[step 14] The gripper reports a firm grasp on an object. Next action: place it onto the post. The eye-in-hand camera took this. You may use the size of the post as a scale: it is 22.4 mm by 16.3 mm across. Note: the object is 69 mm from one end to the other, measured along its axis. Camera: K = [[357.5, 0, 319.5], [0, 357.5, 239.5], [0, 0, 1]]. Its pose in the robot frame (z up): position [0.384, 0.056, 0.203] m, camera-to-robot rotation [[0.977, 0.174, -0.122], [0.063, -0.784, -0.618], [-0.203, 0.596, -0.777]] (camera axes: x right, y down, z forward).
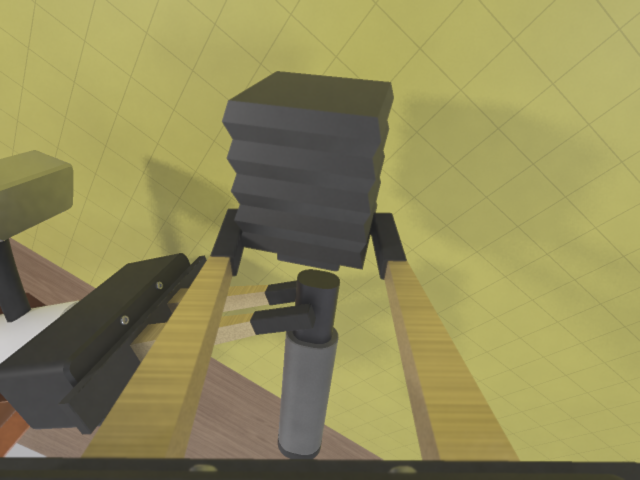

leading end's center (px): (313, 251)
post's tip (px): (318, 278)
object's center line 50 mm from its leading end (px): (316, 144)
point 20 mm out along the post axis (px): (322, 244)
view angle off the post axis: 56°
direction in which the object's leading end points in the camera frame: [-0.04, 0.80, 0.60]
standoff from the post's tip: 23.3 mm
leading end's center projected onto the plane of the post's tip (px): (308, 293)
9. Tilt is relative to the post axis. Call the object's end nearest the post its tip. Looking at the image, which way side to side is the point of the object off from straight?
Right
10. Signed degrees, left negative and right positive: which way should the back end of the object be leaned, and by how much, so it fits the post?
+3°
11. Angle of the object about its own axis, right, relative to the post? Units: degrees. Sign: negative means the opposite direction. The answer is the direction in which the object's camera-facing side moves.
-4
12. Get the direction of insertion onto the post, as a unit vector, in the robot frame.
[0.00, -0.98, 0.19]
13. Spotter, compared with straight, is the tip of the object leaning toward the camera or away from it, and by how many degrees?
Away from the camera, 9°
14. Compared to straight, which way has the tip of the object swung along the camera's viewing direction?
Away from the camera
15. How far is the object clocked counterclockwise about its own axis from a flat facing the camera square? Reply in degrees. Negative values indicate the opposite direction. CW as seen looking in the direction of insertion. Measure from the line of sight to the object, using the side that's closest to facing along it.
-14
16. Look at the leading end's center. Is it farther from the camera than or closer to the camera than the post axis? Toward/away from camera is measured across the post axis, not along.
closer
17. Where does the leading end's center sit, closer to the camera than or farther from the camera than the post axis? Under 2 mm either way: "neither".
closer
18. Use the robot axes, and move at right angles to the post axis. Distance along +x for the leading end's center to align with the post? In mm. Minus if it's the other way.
2.1
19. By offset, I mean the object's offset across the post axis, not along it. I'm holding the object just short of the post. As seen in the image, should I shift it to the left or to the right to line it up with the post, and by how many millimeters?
To the right, 4.1 mm
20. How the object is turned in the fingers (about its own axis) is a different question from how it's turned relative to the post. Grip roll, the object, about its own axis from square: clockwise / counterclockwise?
clockwise
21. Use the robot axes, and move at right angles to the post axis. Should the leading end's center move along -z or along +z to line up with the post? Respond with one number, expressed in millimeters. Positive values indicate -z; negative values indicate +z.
13.7
